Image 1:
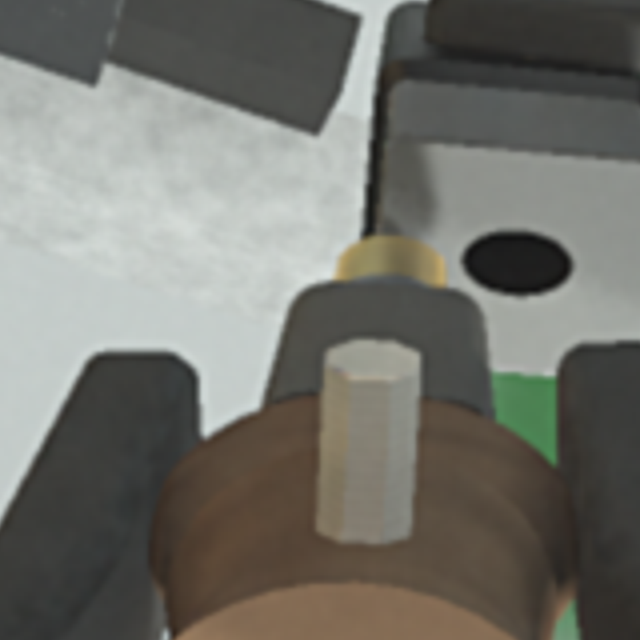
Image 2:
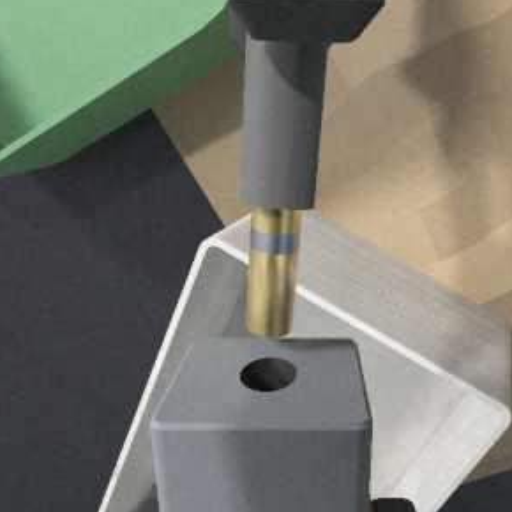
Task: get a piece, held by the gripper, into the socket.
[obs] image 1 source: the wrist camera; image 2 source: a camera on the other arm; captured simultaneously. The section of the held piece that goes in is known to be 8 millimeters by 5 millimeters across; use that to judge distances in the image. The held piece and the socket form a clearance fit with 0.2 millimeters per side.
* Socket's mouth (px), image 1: (517, 263)
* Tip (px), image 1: (391, 267)
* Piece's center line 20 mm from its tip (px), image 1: (381, 381)
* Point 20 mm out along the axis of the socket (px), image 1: (534, 401)
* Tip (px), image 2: (269, 326)
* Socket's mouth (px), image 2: (268, 373)
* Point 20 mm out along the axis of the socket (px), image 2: (261, 146)
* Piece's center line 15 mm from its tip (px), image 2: (278, 179)
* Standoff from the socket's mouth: 1.7 mm
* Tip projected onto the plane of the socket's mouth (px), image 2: (269, 340)
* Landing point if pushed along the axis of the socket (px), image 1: (392, 258)
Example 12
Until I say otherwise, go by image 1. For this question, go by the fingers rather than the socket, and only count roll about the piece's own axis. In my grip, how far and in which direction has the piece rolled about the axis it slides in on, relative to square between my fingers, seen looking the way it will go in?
4° clockwise
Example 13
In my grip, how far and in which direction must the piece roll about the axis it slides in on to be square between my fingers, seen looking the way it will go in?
4° counterclockwise
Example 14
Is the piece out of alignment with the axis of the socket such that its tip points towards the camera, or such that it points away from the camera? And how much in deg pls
5° away
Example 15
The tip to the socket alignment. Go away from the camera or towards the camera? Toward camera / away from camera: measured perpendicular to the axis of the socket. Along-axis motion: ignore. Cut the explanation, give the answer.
Away
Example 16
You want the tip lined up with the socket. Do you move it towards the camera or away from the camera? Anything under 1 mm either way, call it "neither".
neither
